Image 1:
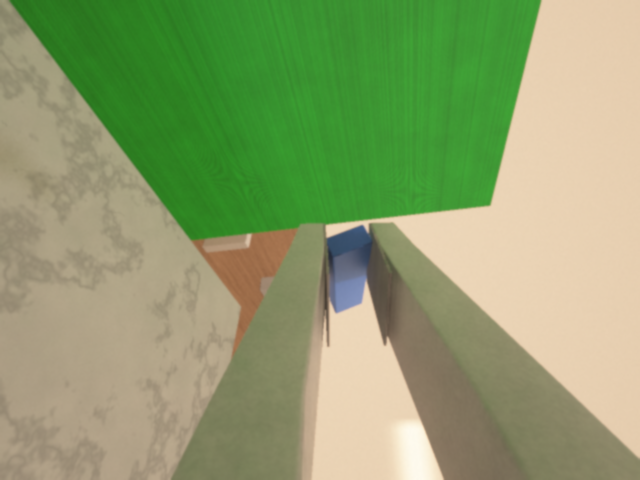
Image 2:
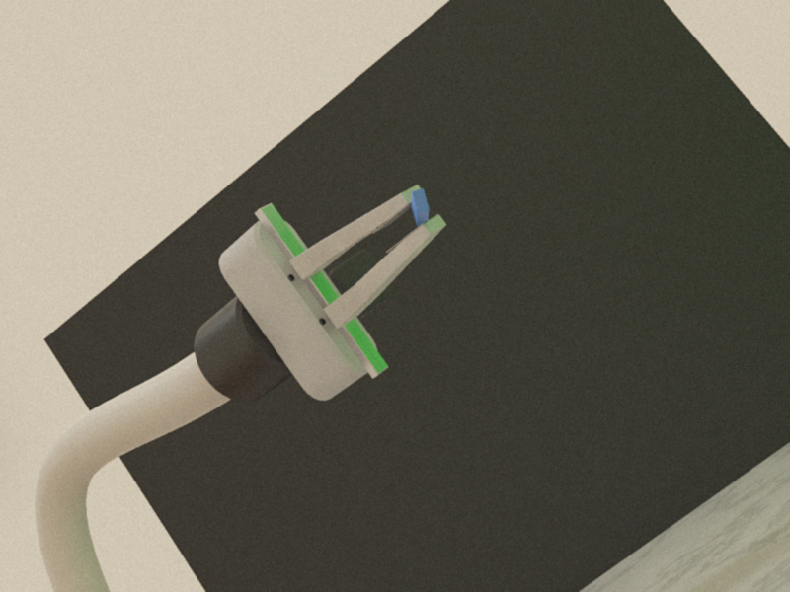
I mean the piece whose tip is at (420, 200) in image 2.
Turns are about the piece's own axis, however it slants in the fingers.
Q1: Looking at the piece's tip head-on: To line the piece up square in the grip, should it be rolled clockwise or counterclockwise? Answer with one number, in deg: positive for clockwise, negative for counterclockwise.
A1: -20.7

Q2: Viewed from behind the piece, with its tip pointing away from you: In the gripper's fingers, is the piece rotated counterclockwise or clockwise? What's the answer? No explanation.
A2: counterclockwise
